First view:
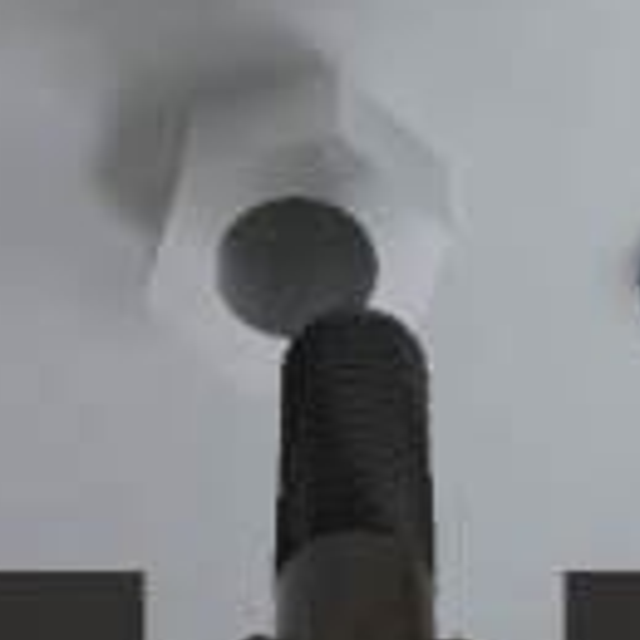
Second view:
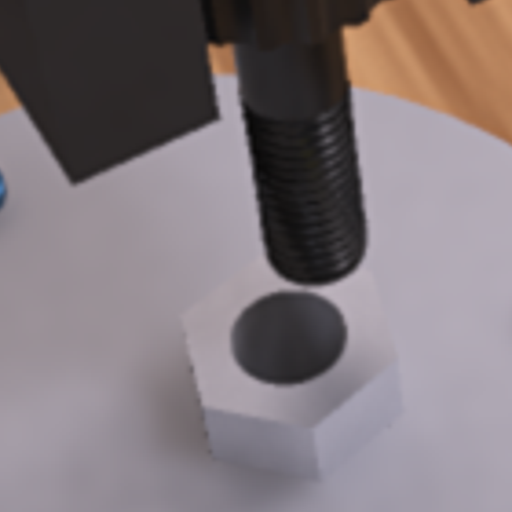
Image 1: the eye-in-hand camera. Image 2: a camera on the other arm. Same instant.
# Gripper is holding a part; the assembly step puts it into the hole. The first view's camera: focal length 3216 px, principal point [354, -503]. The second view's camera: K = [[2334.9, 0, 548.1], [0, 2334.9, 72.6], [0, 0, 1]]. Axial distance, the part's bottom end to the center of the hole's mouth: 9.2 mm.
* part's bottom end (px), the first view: [355, 366]
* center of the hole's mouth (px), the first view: [296, 268]
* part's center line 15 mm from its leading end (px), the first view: [355, 544]
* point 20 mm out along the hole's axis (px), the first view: [289, 490]
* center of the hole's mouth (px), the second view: [288, 337]
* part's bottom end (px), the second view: [316, 248]
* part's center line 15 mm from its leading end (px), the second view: [298, 118]
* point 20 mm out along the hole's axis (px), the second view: [262, 173]
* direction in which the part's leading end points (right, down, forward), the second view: [0.01, 0.67, 0.74]
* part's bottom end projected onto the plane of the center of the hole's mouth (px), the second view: [326, 319]
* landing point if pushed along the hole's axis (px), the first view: [354, 271]

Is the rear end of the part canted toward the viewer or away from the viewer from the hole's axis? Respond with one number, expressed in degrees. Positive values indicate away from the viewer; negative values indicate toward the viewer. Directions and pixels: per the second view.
0

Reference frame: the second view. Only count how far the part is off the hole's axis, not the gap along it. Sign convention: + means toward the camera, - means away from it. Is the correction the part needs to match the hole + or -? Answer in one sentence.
The correction is +.

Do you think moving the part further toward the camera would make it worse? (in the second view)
No
